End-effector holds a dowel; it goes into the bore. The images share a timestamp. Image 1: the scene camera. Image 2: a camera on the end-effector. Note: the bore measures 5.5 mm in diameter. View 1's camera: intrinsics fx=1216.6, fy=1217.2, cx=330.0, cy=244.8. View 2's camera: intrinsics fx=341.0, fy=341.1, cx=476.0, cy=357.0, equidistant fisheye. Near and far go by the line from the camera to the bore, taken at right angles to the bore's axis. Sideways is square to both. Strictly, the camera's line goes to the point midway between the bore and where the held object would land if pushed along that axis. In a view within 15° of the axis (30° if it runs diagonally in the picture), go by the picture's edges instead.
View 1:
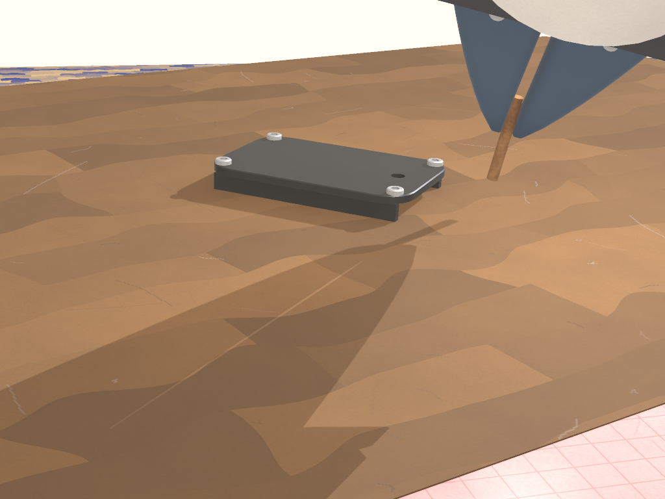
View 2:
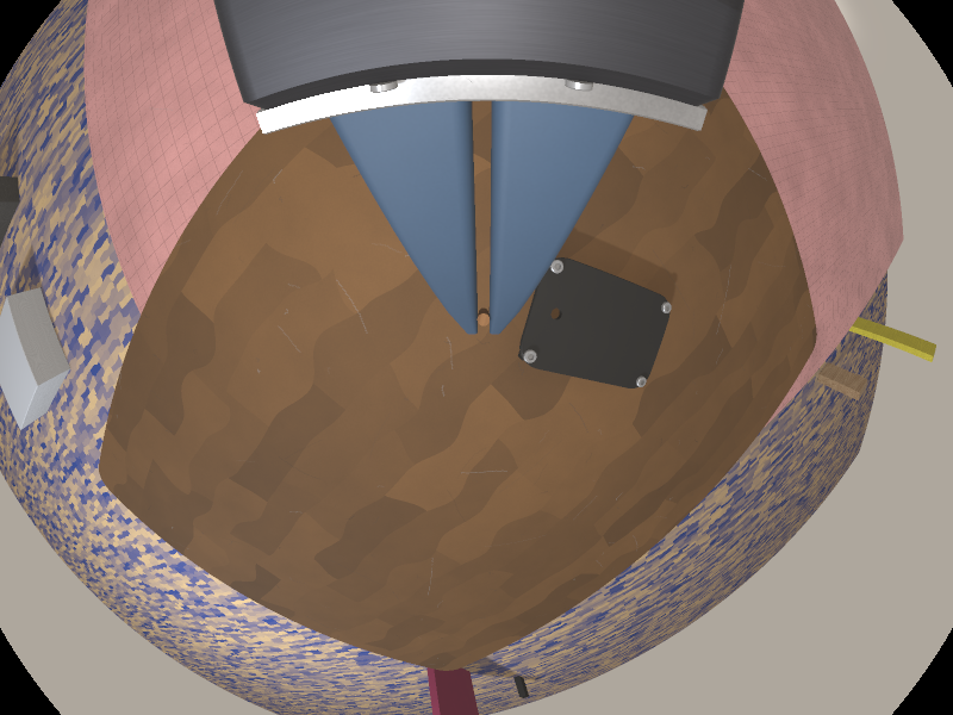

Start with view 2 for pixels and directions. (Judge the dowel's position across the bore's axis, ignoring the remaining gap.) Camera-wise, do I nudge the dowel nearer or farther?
farther
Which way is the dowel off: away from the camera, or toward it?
toward
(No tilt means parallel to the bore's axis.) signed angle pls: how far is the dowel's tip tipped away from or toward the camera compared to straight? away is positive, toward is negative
+13°
